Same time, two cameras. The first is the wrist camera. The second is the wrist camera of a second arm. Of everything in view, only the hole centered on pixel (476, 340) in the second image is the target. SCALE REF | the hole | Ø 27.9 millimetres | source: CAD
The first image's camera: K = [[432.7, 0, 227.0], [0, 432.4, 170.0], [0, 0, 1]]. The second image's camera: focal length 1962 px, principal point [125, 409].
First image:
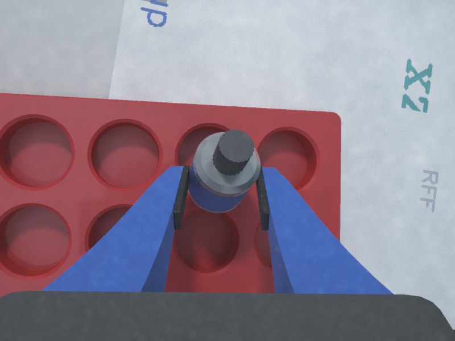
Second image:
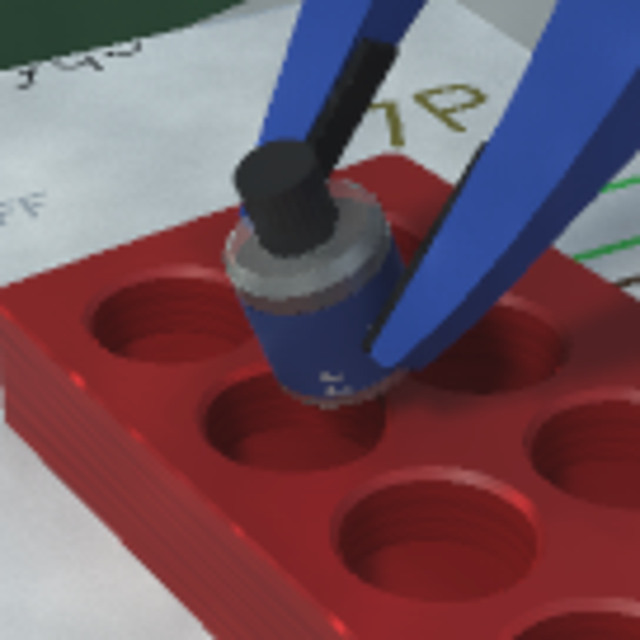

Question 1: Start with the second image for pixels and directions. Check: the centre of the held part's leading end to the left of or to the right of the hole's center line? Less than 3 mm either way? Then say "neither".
Left
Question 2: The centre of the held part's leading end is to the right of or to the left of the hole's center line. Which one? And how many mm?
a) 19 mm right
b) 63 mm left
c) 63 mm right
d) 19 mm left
d
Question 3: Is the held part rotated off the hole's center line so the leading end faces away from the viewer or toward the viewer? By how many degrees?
12° away
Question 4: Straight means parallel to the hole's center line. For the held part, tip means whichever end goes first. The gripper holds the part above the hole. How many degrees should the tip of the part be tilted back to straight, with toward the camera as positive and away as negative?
+12°
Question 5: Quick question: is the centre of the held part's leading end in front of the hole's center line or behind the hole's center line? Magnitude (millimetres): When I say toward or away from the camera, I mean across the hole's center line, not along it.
13 mm in front
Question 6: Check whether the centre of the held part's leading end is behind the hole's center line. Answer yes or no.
No
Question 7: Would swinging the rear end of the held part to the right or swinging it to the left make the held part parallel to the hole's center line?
Right
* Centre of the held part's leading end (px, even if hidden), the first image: [215, 186]
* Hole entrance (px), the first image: [208, 240]
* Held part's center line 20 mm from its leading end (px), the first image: [224, 168]
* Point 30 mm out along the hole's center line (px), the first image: [221, 251]
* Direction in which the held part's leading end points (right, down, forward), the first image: [-0.21, 0.38, 0.90]
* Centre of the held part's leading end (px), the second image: [352, 355]
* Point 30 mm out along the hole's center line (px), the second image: [485, 175]
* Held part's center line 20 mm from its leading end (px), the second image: [314, 264]
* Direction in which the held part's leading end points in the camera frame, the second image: [0.36, 0.66, 0.66]
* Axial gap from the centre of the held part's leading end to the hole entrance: 5 mm
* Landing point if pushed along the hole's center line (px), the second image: [352, 382]
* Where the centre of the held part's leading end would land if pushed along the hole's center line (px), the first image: [213, 186]
